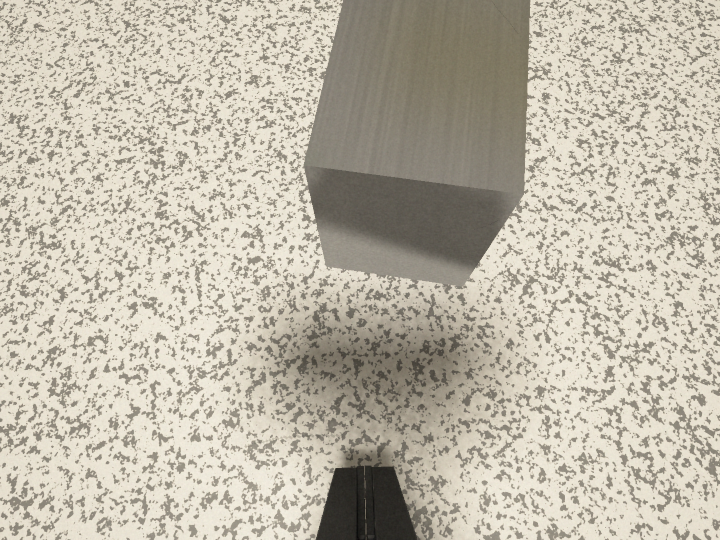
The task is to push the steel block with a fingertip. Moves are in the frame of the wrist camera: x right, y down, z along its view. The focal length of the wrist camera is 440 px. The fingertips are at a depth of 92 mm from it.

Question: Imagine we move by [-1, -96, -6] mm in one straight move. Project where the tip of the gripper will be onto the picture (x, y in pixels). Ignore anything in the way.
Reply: [358, 3]

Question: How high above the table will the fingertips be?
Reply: 53 mm

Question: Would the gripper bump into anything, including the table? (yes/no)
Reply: yes

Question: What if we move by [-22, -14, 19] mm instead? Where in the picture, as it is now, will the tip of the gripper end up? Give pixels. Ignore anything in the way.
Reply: [277, 386]
